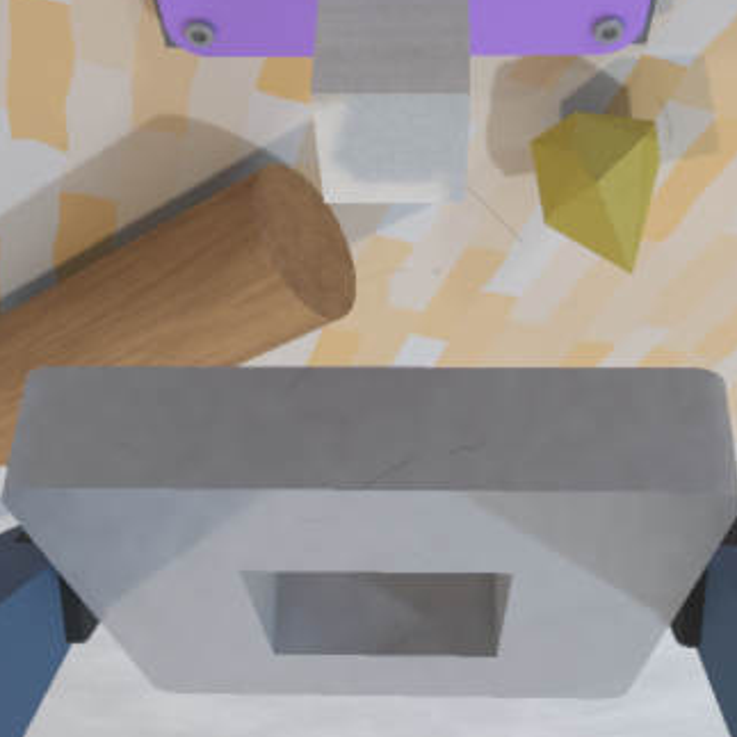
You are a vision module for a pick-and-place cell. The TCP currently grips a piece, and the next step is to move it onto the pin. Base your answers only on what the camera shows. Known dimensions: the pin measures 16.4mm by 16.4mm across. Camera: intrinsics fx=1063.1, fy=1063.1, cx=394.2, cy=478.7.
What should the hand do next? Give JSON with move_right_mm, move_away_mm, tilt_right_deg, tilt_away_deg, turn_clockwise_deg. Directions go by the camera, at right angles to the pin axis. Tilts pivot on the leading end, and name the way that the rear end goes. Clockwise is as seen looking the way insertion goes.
{"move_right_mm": -0.1, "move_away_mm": 1.0, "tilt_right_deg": 0, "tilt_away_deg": 0, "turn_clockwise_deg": 0}
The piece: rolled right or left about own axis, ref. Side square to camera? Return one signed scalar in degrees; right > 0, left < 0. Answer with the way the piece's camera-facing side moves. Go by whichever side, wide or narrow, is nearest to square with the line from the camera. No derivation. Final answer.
-3
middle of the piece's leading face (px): (383, 515)
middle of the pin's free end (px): (392, 151)
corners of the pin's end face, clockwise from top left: (310, 94), (470, 93), (465, 202), (324, 203)
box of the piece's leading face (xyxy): [16, 363, 732, 612]
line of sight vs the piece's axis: 65°
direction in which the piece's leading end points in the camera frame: [0.02, -0.89, 0.45]
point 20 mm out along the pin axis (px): (388, 300)
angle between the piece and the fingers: 44°
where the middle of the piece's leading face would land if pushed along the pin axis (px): (393, 145)
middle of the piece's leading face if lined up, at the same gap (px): (382, 519)
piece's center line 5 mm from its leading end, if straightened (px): (382, 567)
